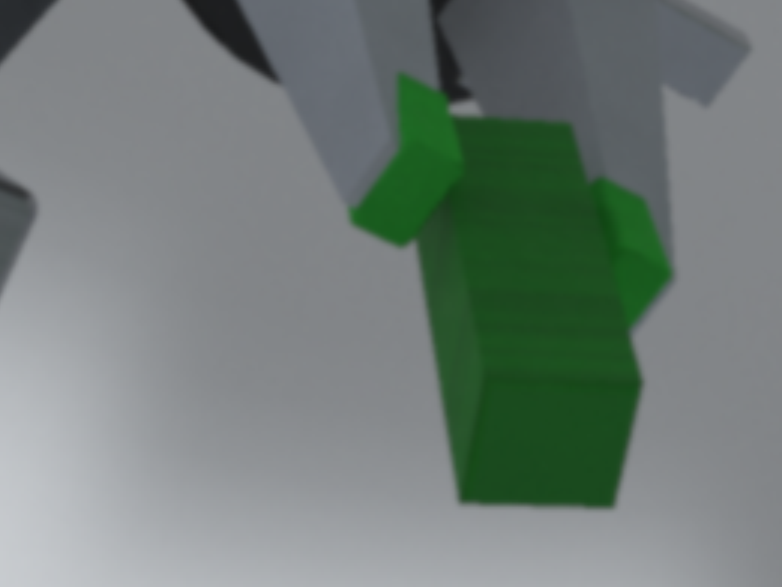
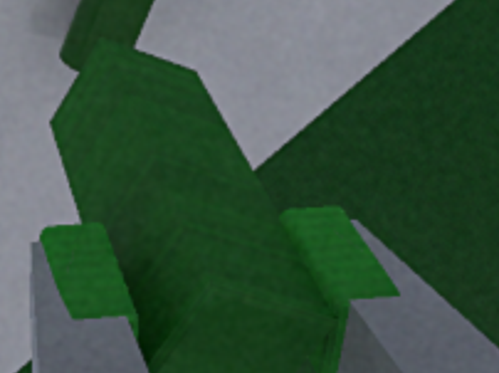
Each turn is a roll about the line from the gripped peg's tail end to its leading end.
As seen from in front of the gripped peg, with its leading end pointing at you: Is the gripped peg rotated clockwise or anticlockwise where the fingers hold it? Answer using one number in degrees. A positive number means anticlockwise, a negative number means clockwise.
25.5
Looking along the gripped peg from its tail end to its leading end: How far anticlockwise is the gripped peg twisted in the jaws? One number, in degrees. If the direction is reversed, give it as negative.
-25.5
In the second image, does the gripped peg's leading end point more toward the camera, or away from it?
away
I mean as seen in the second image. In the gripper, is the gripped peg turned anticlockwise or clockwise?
clockwise
